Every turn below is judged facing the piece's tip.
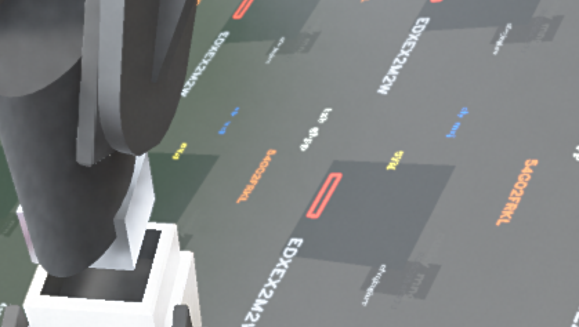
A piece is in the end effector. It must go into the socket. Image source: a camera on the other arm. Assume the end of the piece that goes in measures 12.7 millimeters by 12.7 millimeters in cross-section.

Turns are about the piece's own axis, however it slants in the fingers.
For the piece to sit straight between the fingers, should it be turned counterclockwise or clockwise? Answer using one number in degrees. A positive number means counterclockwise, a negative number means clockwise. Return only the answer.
11
